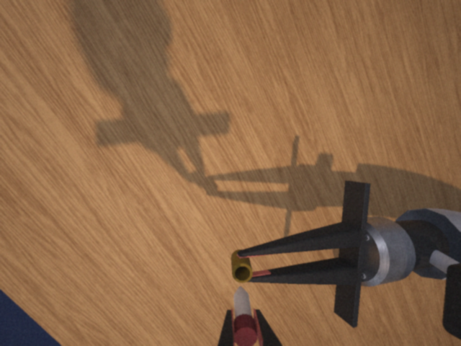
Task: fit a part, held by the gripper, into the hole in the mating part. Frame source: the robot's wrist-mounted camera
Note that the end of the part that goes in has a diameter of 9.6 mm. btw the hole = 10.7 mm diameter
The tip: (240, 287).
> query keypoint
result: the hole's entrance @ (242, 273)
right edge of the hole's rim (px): (250, 272)
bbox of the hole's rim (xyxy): [234, 266, 250, 280]
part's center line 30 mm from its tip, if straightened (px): (244, 321)
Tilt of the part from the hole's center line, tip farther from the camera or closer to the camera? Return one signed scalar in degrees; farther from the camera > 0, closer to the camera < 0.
-3
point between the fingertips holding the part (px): (243, 313)
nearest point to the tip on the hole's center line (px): (243, 280)
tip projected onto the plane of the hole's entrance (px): (239, 280)
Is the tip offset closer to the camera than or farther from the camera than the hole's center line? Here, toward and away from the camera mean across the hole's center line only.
farther
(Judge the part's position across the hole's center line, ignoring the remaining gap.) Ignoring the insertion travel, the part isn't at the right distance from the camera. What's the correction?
Bring it closer to the camera.
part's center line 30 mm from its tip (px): (244, 324)
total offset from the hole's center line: 5.5 mm
